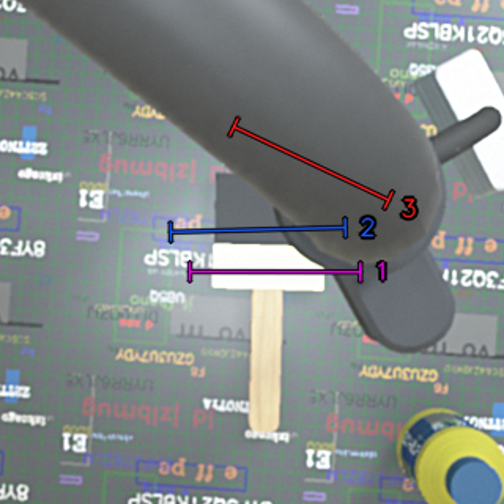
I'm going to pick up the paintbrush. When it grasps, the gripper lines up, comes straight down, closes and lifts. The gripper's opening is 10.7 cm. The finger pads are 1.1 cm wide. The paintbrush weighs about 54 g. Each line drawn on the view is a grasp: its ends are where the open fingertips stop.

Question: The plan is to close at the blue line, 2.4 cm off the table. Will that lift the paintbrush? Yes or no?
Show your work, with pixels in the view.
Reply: Open fingertips: (170, 232) and (345, 227)
Way in: clear.
Between the pads: nothing. They close 1.2 cm short of it.
Answer: No
